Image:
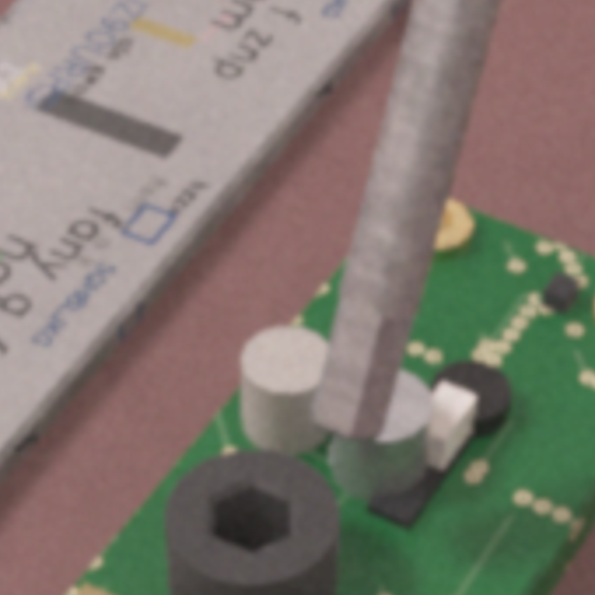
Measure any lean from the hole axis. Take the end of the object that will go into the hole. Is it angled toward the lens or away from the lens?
Toward the lens
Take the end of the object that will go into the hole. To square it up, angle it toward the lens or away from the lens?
Away from the lens
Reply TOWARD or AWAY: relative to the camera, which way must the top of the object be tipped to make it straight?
TOWARD
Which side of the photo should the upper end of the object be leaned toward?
The left.
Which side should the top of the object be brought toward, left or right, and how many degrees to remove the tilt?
Left, 13°
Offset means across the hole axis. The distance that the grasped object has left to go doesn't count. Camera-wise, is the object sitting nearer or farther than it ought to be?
farther
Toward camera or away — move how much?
4.3 mm toward the camera.
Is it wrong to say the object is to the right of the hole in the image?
No
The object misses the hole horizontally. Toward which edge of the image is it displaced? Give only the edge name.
right
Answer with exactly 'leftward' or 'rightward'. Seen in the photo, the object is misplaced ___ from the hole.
rightward
